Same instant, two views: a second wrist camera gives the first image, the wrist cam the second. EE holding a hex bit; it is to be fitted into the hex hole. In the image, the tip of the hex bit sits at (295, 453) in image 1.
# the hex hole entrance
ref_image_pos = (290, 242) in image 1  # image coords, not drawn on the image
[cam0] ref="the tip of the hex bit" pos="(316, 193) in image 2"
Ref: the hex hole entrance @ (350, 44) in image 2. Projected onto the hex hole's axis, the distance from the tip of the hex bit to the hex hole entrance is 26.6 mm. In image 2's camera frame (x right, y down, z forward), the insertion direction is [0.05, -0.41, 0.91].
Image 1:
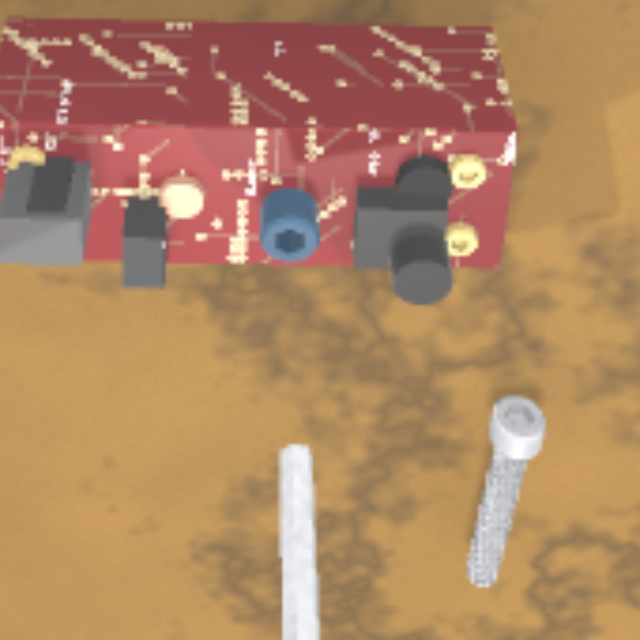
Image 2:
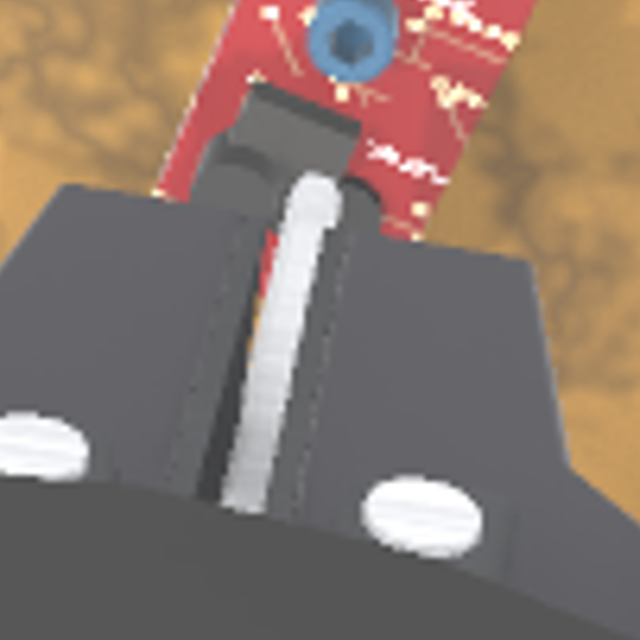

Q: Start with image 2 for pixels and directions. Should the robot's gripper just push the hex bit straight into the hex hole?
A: No. Turn the hex bit 14.6° clockwise, as seen from its tail end. Then guide it straight in.

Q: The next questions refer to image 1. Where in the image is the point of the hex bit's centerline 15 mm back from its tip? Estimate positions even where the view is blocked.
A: (300, 610)

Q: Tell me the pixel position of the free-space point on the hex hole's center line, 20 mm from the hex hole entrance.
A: (293, 393)

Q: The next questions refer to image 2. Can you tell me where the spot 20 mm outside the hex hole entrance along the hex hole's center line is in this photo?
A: (326, 151)

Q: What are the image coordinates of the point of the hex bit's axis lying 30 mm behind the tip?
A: (263, 437)

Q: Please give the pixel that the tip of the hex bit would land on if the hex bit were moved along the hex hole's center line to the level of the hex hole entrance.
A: (350, 44)

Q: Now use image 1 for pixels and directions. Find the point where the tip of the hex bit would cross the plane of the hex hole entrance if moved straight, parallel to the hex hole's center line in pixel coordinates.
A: (290, 242)

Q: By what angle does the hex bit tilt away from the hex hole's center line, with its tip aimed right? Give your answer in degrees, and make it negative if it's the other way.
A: -0.2
